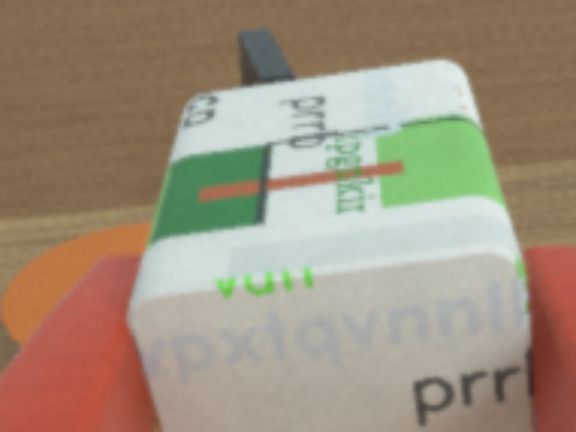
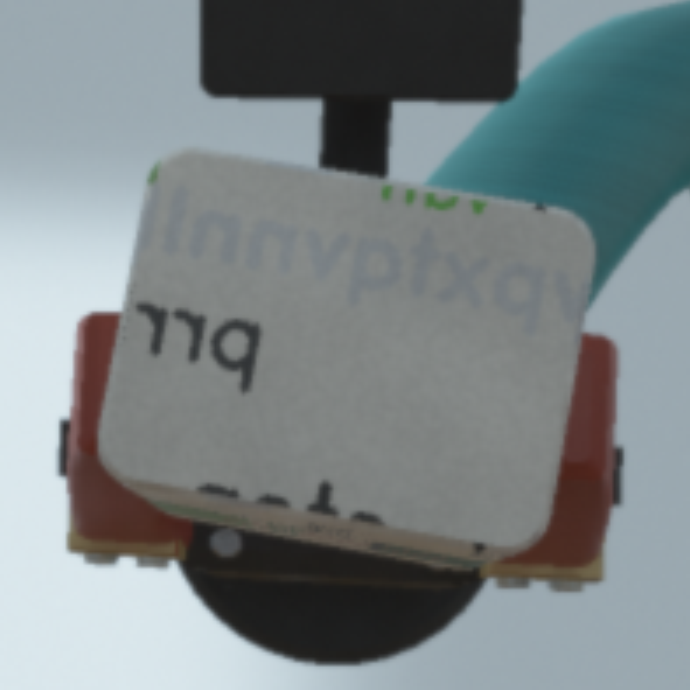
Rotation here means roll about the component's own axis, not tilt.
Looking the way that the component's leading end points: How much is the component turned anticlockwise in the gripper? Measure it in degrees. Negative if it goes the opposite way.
7
